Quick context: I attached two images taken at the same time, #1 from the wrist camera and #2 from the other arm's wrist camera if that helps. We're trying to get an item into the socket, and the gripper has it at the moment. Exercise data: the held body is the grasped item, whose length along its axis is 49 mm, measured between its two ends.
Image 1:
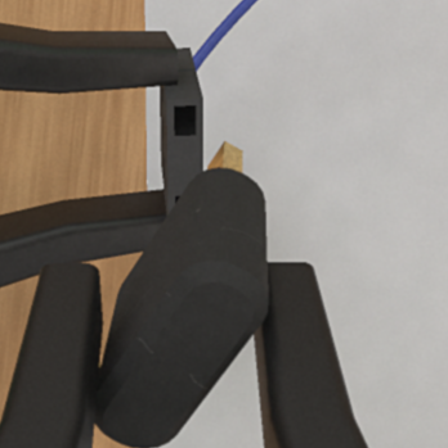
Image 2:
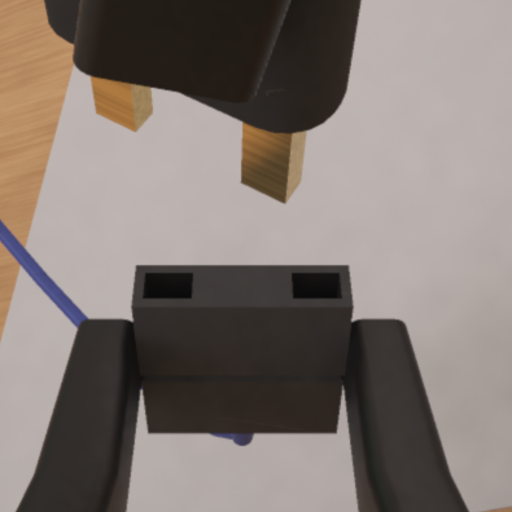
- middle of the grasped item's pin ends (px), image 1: (195, 200)
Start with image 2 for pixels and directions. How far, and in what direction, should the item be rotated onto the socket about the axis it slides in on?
30 degrees counterclockwise
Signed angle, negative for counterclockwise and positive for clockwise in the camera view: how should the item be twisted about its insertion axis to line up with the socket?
-30°
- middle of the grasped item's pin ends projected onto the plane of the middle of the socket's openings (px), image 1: (184, 141)
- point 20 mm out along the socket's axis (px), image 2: (242, 190)
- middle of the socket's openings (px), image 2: (242, 285)
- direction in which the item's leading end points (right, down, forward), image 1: [0.06, -0.37, 0.93]
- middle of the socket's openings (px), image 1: (185, 166)
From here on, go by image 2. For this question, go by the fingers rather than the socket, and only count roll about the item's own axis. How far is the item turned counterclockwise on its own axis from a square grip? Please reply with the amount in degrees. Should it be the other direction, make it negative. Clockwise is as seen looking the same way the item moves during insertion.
-30
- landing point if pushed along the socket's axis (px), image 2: (202, 286)
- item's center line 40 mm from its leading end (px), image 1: (180, 331)
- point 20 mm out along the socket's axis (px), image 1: (193, 209)
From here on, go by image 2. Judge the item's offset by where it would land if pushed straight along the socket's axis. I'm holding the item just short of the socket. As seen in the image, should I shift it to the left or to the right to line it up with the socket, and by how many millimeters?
To the right, 6.0 mm
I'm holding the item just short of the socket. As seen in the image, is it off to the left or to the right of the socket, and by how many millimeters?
To the left, 6.0 mm
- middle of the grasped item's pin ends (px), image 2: (195, 149)
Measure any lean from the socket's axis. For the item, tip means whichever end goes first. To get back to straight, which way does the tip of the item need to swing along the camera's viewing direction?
Toward the camera
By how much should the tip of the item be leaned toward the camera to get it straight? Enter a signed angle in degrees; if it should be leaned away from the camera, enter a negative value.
8°
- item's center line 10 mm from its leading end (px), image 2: (194, 96)
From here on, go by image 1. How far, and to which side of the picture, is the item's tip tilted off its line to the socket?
8° to the right
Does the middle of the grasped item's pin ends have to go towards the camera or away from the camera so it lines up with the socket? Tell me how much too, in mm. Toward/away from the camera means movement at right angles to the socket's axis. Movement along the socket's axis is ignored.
away, 5.9 mm
